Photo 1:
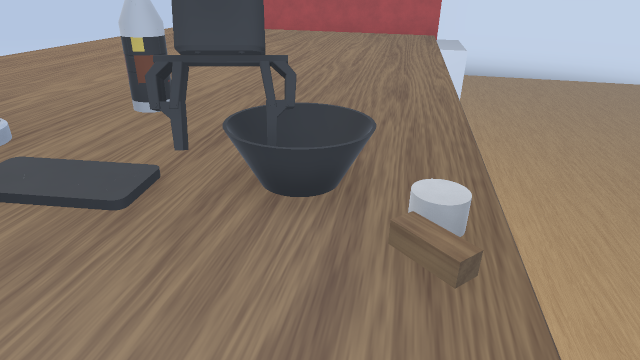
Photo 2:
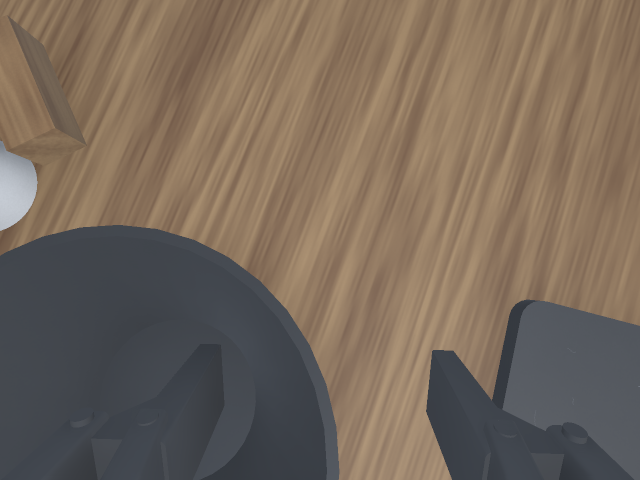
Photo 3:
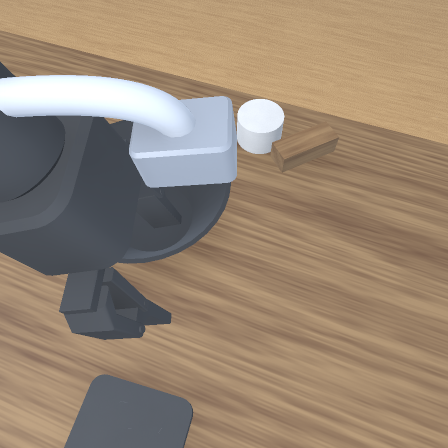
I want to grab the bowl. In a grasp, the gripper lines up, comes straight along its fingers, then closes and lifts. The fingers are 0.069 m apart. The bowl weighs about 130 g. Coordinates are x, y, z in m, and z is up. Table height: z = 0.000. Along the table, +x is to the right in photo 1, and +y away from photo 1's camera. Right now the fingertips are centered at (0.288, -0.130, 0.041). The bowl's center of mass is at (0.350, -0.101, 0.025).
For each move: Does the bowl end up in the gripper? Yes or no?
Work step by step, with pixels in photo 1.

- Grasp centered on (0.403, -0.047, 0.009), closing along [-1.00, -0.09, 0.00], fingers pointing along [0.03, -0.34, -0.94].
Open fingertips: (319, 151) and (383, 150)
Their height above the table: 0.009 m
Way in: a finger hits the bowl at (312, 103).
Answer: No
